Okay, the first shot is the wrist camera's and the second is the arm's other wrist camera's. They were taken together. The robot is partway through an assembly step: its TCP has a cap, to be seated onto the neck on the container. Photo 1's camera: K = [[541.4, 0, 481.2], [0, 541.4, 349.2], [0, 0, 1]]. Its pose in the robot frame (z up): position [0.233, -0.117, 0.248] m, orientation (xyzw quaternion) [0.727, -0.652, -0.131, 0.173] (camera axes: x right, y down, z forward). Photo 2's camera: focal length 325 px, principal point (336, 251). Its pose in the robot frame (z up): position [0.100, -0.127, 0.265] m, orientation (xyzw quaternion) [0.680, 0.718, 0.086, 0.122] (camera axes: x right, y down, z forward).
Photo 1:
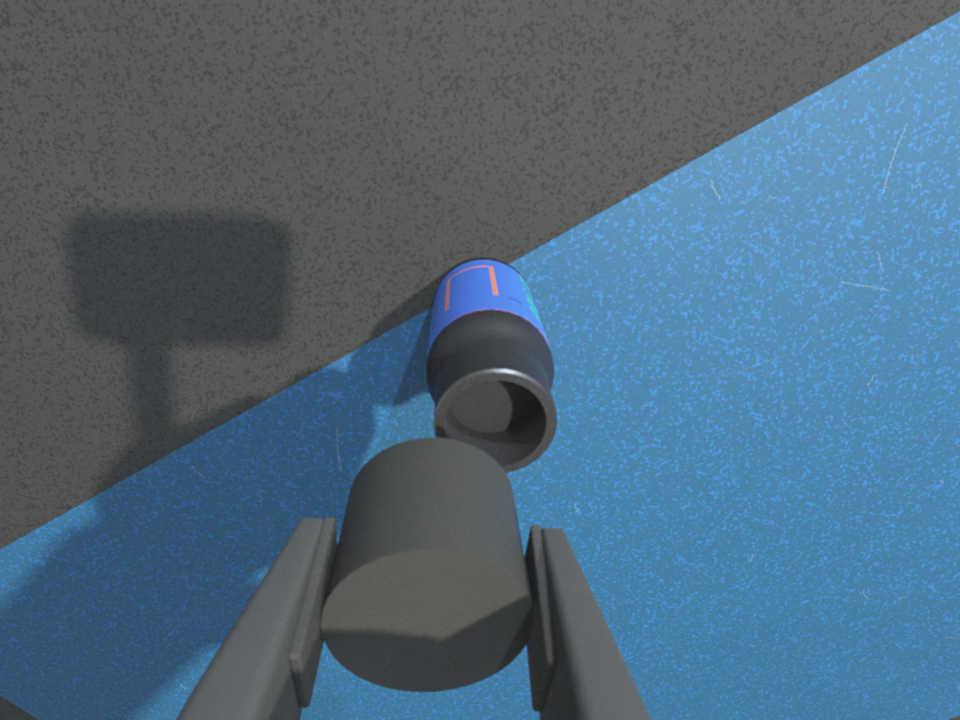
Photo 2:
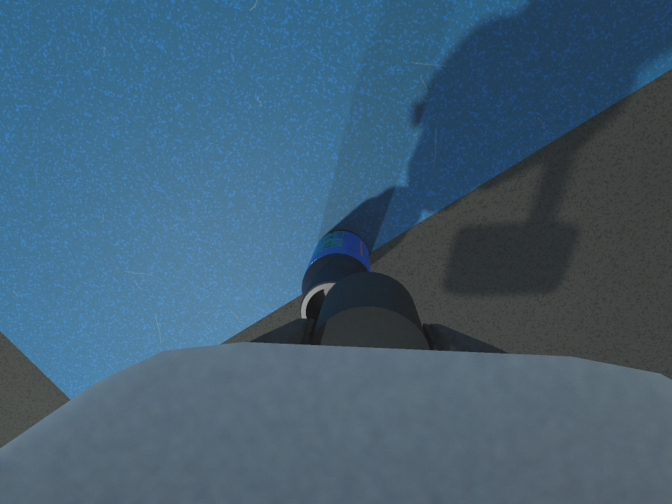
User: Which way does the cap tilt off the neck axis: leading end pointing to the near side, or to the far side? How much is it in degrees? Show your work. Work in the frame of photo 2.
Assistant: If it were straight, the cap would be seen about 28° from end-on
It's seen about 27° from end-on
Its tail end leans 28 - 27 = 1° to the near side, so its leading end points to the far side
So: Far side, 1 degree
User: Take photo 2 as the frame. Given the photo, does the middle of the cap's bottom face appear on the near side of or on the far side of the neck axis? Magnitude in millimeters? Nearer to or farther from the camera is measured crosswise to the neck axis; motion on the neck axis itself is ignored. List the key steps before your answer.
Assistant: Photo 2: leading end at (368, 316), neck at (333, 313)
Photo 1: leading end at (432, 504), neck at (495, 425)
Let g be the gap along the axis, d the offset away from photo 2's camera, and s the offset to the right in photo 2
s ≈ 13.4 mm
In photo 2 it looks -0.8 mm out along the axis: 0.47 g + 0.88 d - 0.09 s = -0.8
In photo 1 it looks 14.8 mm out along the axis: 0.55 g - 0.82 d - 0.16 s = 14.8
Solving: g = 17.5 mm, d = -8.9 mm
So: Near side, 8.9 mm
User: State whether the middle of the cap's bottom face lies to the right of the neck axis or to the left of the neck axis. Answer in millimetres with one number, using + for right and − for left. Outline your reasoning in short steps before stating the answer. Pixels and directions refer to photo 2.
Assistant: Leading end at (368, 316), neck at (333, 313)
Gap along the axis ≈ 17.7 mm
Pushed straight on, it lands at (366, 295)
Its miss has a component of 32.2 px right
Scale that way ≈ 2.39 px/mm
Offset = 32.2 / 2.39 = 13.5 mm
So: 13.5
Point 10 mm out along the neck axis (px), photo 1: (498, 450)
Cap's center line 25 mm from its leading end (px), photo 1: (429, 608)
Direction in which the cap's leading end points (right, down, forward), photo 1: [-0.06, -0.44, 0.89]
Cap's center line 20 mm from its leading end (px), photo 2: (368, 346)
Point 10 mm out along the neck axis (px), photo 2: (332, 325)
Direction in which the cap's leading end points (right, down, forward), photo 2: [0.09, -0.27, 0.96]
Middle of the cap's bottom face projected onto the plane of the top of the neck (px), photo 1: (435, 453)
